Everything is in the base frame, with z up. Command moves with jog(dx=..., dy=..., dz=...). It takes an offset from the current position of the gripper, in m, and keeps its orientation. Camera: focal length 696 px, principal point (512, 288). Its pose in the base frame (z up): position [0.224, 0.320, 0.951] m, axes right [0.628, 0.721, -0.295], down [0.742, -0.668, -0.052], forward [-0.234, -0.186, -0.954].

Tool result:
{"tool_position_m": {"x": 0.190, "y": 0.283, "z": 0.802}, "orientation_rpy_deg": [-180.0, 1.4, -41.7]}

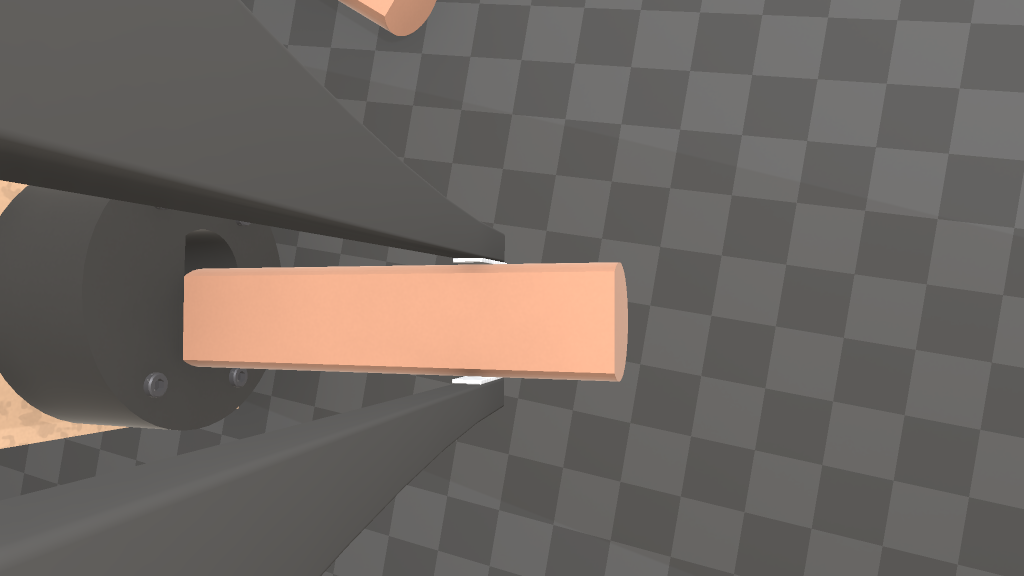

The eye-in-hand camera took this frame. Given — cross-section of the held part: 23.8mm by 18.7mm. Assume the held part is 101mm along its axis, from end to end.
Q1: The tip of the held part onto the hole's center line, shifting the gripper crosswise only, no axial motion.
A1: jog(dx=-0.007, dy=0.006, dz=-0.002)
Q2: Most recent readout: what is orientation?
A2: [-180.0, 1.4, -41.7]
